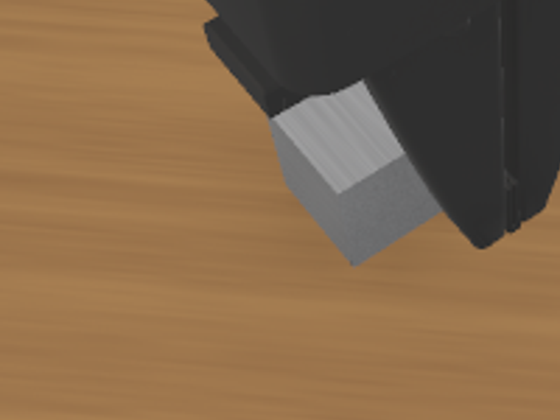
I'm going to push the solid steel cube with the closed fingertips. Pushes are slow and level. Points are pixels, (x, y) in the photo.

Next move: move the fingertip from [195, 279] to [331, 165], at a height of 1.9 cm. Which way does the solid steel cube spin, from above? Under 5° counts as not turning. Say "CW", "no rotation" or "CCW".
no rotation
